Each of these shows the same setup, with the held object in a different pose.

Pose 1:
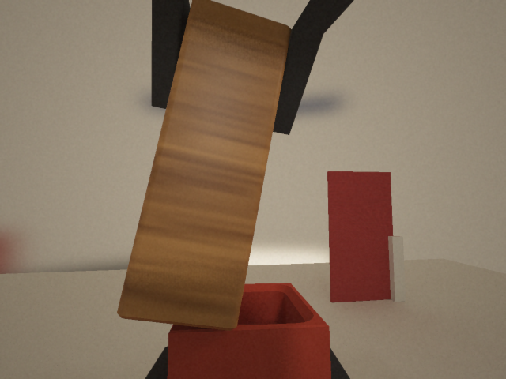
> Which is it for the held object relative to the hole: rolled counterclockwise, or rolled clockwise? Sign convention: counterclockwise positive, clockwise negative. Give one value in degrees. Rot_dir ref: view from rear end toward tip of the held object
6
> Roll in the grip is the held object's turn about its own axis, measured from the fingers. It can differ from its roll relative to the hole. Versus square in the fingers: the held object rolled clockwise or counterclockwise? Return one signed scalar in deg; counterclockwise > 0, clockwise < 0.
6

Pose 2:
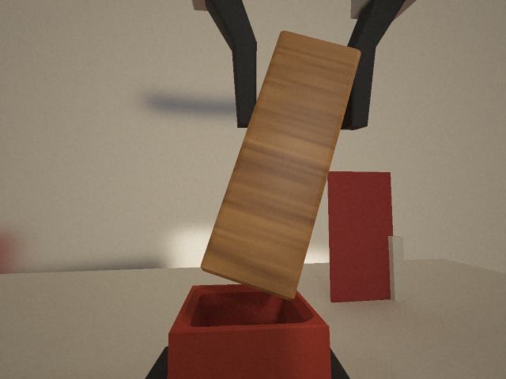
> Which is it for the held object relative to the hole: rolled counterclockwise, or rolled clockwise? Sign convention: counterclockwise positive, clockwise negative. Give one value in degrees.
-6
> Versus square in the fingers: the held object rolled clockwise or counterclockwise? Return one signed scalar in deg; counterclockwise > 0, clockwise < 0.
-6

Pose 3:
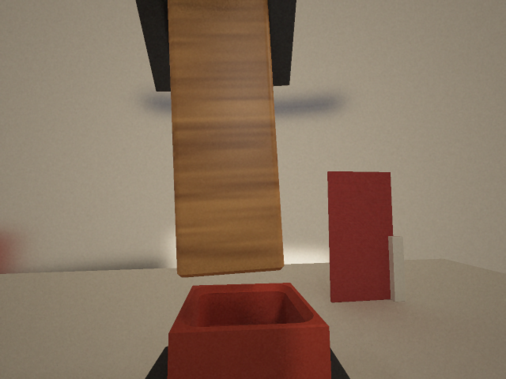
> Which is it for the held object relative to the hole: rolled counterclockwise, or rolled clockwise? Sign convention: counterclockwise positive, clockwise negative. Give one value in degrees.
0
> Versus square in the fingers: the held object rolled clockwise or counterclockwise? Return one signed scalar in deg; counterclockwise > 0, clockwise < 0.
9

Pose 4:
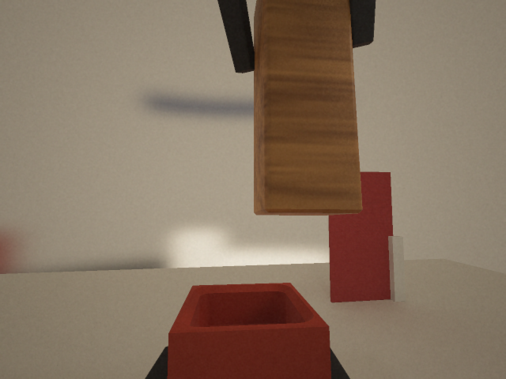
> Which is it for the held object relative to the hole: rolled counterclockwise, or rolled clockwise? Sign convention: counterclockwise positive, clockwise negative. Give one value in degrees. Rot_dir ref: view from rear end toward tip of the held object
1
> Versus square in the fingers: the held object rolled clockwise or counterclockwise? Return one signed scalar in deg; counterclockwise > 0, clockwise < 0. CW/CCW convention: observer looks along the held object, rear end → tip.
25

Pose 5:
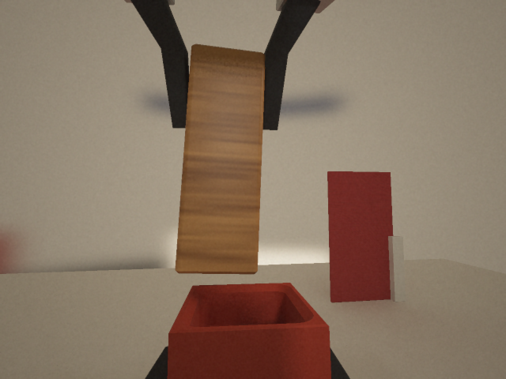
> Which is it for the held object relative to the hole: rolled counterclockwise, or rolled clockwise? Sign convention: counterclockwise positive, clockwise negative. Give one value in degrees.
4
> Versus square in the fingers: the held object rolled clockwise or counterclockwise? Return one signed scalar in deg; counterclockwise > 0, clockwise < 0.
4

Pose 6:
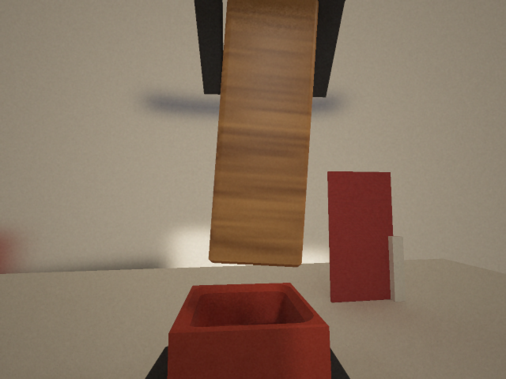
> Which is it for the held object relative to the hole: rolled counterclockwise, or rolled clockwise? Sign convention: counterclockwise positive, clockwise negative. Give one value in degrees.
0
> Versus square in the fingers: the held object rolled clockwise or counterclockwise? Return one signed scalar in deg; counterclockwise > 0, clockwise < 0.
0

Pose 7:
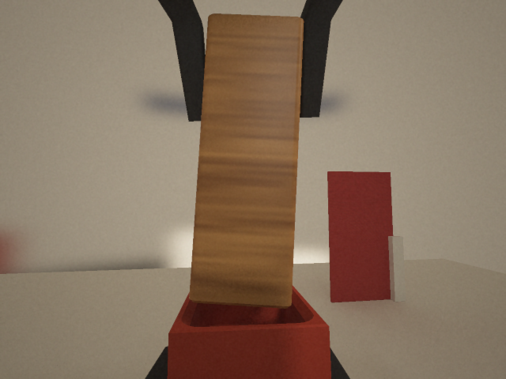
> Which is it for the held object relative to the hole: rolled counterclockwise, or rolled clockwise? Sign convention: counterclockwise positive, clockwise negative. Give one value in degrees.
-5
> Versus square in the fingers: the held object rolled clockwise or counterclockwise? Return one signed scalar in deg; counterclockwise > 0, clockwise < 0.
-6

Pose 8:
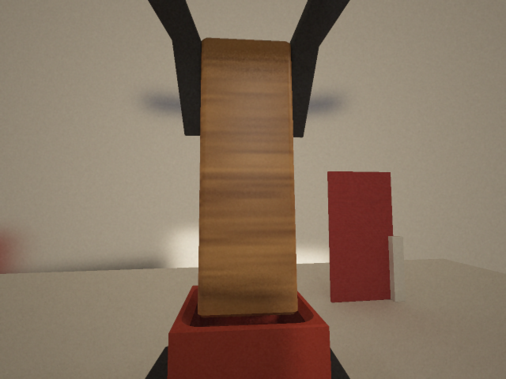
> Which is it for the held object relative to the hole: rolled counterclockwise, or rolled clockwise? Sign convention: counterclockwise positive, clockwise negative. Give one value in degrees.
0
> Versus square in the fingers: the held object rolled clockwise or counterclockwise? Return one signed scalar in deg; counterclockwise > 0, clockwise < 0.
0
